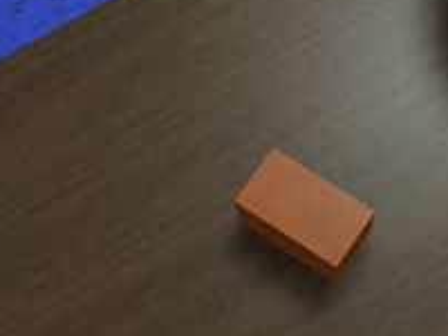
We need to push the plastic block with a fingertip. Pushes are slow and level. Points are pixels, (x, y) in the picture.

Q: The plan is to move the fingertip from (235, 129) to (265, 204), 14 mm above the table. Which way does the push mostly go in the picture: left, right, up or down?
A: down

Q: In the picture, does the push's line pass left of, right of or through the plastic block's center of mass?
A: Left of it

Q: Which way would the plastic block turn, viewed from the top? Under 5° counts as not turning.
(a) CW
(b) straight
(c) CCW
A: c
